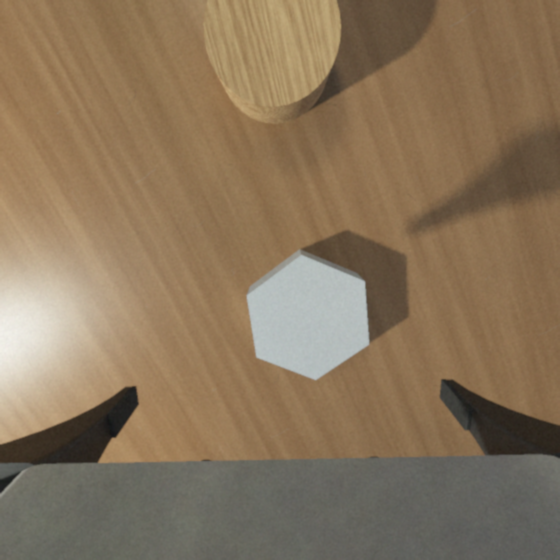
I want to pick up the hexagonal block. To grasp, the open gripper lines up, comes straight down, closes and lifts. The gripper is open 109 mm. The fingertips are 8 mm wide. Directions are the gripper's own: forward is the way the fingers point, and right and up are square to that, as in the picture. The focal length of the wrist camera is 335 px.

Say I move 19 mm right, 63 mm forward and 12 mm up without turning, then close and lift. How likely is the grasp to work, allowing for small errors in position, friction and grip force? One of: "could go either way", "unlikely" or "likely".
unlikely

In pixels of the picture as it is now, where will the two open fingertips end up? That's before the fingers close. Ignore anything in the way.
(218, 307) and (423, 302)

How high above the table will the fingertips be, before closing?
25 mm

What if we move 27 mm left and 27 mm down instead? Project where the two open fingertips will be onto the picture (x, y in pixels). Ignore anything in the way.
(78, 458) and (362, 452)

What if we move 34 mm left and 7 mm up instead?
(41, 378) and (345, 371)

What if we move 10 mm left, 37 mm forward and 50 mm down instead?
(162, 440) and (377, 436)

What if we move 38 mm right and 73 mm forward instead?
(257, 319) and (449, 315)

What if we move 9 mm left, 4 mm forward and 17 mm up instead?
(112, 347) and (415, 340)
